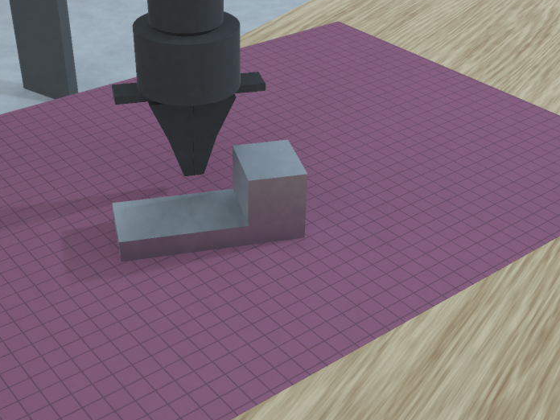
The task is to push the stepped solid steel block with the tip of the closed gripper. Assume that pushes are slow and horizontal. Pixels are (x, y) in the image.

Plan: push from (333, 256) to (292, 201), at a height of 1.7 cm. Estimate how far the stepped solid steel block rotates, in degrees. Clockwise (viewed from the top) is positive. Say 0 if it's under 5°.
-19
